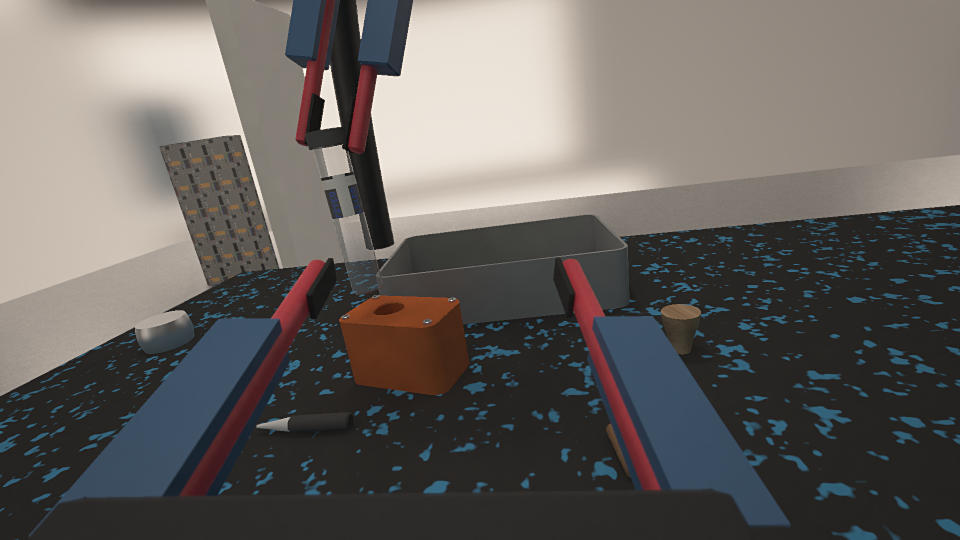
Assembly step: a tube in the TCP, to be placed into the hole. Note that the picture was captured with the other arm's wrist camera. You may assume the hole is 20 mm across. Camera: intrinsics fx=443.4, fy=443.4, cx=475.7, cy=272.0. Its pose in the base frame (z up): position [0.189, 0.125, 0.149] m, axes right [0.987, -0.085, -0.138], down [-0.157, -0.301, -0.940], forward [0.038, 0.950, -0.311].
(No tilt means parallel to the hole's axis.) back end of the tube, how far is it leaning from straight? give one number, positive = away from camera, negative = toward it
+3°
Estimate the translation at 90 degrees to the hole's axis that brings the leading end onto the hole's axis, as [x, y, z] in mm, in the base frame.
[8.7, 7.0, 0.0]
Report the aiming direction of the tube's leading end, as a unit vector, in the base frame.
[0.05, -0.04, -1.00]
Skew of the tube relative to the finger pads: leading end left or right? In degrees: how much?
17 degrees right
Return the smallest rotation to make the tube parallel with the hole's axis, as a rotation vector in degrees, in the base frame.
[2, 3, 0]
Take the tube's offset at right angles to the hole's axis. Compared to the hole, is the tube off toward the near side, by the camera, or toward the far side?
Toward the near side, 5 mm.
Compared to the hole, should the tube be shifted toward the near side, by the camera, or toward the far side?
Toward the far side, 5 mm.
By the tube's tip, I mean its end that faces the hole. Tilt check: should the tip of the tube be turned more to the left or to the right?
left
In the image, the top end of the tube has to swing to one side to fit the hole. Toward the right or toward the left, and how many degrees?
Toward the right, 2°
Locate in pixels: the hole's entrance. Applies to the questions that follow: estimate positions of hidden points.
[389, 308]
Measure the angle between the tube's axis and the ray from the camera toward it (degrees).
75
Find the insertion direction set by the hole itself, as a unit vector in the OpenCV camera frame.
[0.14, 0.94, 0.31]
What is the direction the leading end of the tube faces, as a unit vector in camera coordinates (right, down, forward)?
[0.19, 0.94, 0.27]
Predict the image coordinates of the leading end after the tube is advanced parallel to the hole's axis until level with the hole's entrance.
[374, 314]
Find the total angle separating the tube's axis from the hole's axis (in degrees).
4
